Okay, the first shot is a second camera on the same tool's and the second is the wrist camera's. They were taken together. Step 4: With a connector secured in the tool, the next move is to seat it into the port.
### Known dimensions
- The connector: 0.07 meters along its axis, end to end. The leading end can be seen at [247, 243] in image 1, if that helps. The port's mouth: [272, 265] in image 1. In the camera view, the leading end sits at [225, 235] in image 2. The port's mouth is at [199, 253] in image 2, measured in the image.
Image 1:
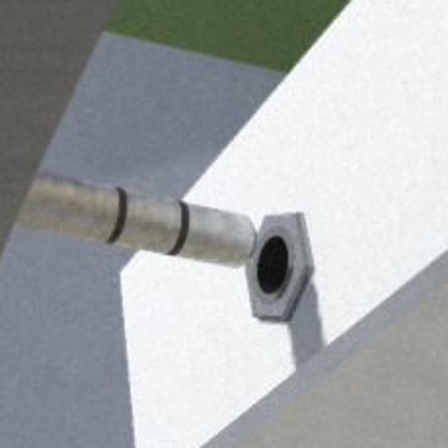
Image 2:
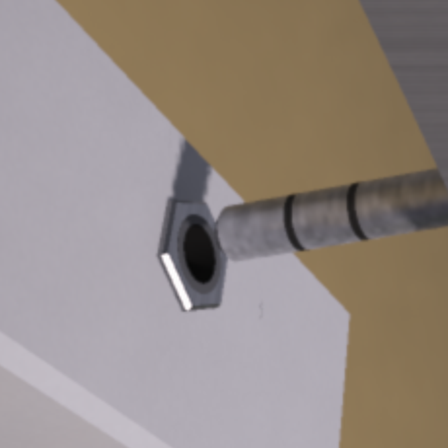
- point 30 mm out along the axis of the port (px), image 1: [34, 221]
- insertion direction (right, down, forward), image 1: [0.95, 0.18, 0.26]
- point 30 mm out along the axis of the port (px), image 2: [442, 208]
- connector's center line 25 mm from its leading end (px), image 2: [432, 199]
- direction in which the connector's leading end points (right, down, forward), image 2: [-0.95, 0.17, 0.27]
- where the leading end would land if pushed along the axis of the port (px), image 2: [185, 242]
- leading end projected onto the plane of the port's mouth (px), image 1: [285, 250]
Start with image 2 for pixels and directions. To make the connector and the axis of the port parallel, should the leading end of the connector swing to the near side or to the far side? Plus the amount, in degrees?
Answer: near side, 1 degree
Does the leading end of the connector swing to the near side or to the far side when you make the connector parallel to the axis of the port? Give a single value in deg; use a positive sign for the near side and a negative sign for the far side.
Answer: 1
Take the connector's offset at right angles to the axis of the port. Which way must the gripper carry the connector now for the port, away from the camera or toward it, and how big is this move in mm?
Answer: Away from the camera, 3 mm.
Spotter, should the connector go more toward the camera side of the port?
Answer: No
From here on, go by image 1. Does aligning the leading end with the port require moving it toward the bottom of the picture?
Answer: yes
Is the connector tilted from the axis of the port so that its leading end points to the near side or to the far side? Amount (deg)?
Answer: 0 degrees
